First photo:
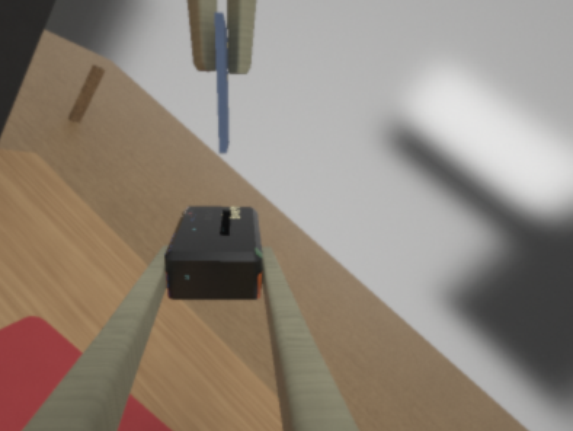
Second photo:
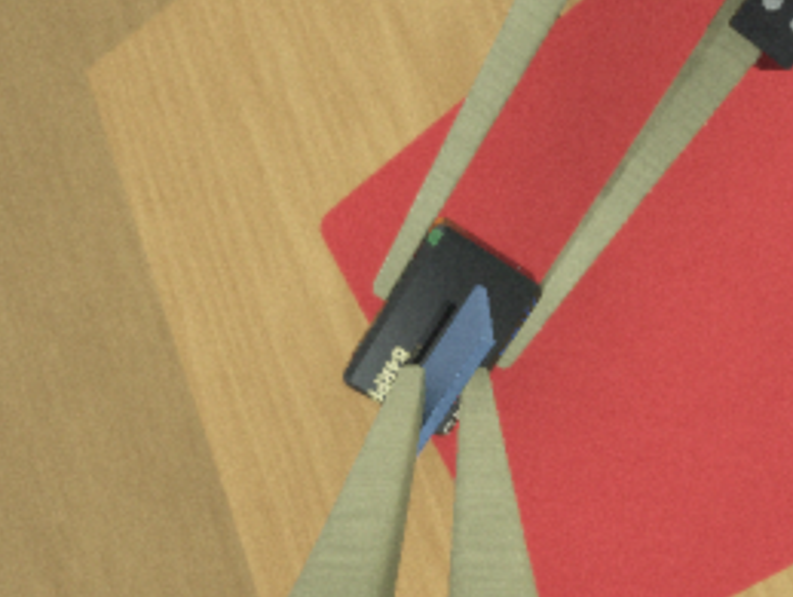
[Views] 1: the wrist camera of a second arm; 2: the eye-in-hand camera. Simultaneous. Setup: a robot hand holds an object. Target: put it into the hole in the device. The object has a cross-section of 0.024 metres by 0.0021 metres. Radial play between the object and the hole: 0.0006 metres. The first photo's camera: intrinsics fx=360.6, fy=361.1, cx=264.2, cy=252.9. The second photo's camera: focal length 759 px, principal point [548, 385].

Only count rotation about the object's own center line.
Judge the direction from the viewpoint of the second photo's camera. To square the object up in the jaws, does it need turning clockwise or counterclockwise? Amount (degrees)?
counterclockwise, 32 degrees

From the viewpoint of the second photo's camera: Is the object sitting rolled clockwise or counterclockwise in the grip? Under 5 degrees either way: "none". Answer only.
clockwise

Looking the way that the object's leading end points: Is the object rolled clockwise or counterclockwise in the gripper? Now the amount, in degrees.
clockwise, 32 degrees

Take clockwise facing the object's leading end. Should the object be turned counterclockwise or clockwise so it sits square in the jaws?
clockwise
